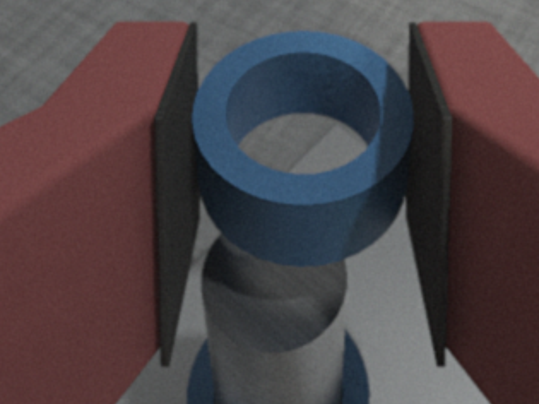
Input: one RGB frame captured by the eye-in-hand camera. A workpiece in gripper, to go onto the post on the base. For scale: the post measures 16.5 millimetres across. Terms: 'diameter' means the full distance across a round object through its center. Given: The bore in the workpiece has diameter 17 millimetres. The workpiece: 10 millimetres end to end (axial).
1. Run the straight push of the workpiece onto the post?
Not yet. Swing the workpiece's rear end 4° closer to the camera, pivoting on its lower end. Move the workpiece 3.5 mm left and 8.4 mm closer to the camera. Then push it straight on.
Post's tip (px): [274, 276]
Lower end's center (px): [302, 171]
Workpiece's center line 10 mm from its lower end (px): [303, 111]
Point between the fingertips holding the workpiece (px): [303, 121]
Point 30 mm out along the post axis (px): [268, 104]
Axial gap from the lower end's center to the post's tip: 7.2 mm
